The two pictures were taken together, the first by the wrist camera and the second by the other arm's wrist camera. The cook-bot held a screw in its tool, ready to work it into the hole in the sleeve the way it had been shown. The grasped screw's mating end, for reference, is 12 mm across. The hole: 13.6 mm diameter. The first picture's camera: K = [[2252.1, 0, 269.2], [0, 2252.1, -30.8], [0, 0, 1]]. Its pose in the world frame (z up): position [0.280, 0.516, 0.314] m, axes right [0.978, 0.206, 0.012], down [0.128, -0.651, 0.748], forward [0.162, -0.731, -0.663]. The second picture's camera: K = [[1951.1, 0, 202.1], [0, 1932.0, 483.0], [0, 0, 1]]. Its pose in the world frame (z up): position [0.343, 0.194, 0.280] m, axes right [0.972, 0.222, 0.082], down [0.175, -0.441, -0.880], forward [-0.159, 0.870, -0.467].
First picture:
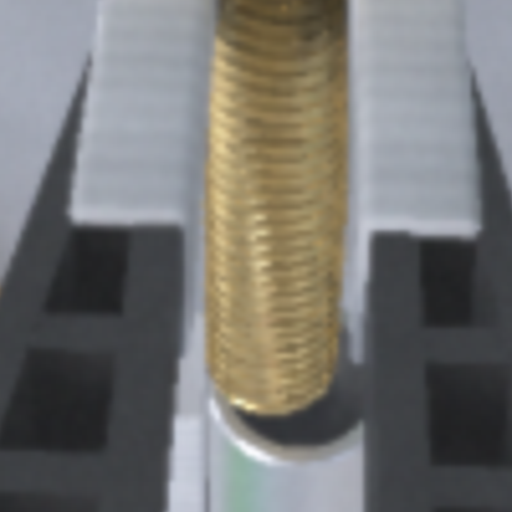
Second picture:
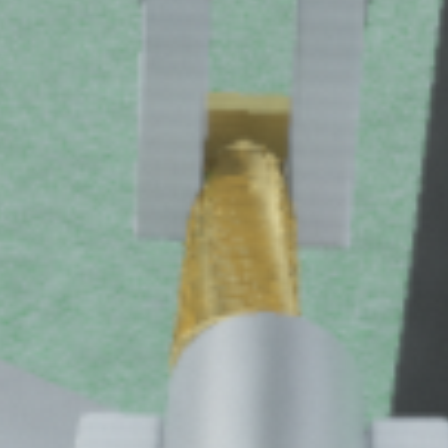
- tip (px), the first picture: (271, 359)
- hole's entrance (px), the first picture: (300, 378)
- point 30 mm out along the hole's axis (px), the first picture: (310, 207)
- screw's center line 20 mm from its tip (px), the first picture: (275, 219)
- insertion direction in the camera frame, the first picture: [-0.01, 0.60, 0.80]
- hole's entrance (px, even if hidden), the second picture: (266, 396)
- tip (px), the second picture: (235, 377)
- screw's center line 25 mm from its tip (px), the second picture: (239, 284)
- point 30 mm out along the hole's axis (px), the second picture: (269, 246)
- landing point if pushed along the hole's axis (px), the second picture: (234, 396)
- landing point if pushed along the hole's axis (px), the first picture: (270, 376)
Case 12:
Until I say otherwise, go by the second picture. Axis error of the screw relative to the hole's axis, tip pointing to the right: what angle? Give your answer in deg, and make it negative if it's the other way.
0
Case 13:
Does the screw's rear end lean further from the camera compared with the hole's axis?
yes
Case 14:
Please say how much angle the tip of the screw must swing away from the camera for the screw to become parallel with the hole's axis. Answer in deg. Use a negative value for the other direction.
8
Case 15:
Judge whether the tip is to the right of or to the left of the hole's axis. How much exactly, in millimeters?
2.7 mm left
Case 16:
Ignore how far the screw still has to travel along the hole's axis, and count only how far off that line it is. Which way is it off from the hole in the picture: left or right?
Left
